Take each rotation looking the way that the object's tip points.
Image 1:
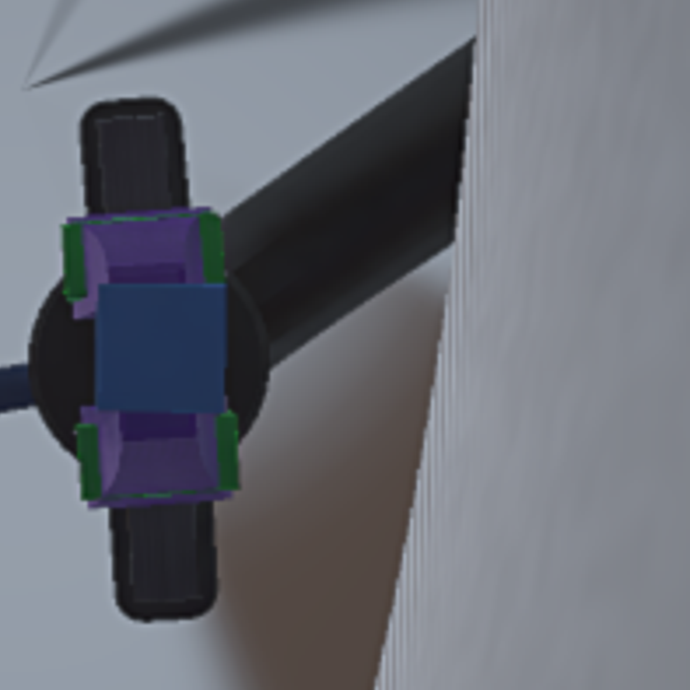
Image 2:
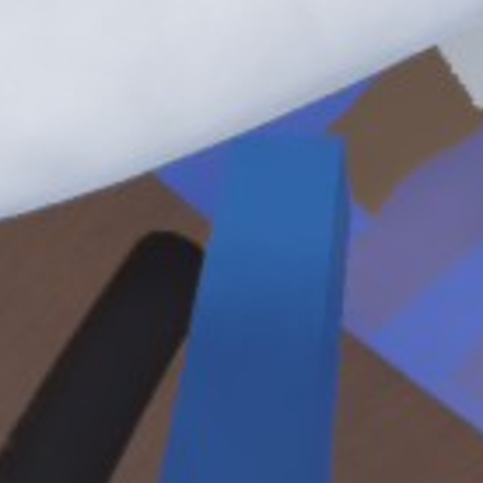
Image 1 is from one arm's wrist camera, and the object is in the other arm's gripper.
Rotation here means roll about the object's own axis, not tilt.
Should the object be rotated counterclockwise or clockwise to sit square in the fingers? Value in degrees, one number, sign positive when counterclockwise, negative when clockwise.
-5
